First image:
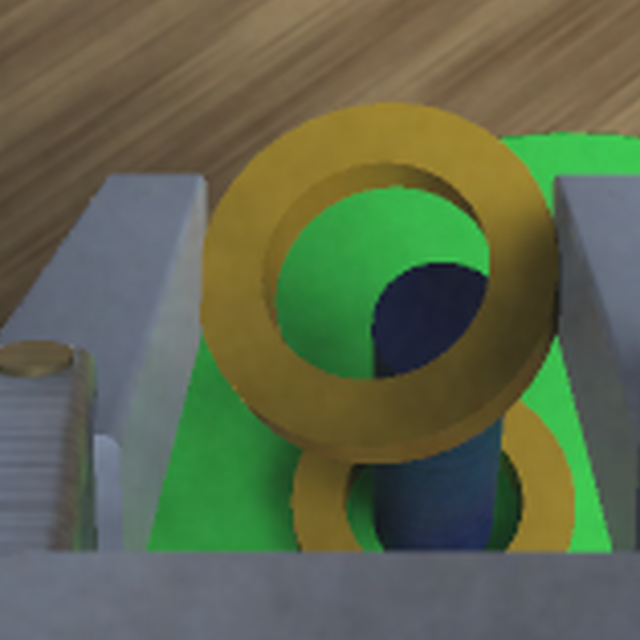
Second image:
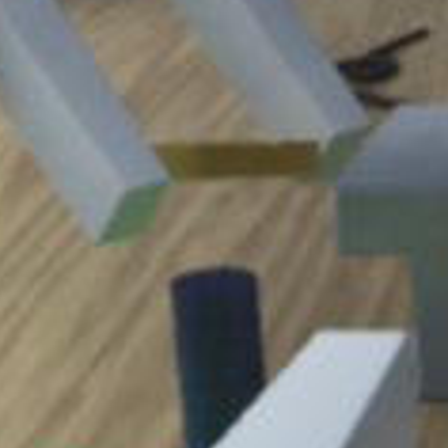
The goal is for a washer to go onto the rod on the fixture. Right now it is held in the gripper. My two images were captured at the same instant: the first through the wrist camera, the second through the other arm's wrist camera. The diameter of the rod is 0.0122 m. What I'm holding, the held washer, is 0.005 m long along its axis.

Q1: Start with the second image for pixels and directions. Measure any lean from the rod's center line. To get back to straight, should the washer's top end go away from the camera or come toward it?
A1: Toward
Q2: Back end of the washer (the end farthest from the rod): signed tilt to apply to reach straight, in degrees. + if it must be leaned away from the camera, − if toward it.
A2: -13°
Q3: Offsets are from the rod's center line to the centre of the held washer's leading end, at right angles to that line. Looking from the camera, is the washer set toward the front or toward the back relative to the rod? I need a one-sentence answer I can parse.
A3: It is set toward the back.
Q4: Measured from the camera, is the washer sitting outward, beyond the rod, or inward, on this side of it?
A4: Outward
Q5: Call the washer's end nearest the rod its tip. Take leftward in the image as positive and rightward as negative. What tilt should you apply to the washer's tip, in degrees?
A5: -3°
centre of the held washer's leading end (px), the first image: (385, 291)
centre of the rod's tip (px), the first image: (443, 323)
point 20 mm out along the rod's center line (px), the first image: (449, 195)
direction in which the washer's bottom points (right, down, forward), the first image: [0.18, 0.41, 0.89]
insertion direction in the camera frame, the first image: [0.00, 0.55, 0.84]
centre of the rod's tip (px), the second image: (213, 280)
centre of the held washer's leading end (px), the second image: (215, 177)
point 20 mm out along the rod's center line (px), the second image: (202, 135)
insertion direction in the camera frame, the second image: [0.00, 0.94, 0.33]
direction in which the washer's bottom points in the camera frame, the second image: [0.00, 0.99, 0.10]
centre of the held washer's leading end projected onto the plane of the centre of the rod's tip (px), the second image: (222, 265)
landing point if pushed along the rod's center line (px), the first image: (385, 366)
